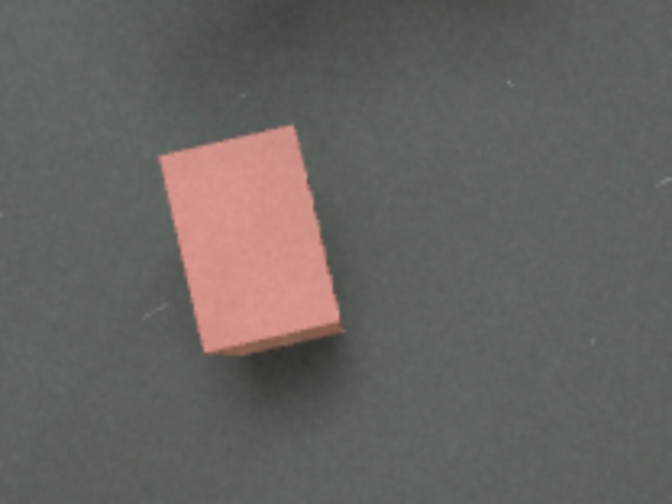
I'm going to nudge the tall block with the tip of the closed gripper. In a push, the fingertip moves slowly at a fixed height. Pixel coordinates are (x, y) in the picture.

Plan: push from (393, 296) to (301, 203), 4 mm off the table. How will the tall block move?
It slides, and turns counterclockwise by about 15° (seen from above).
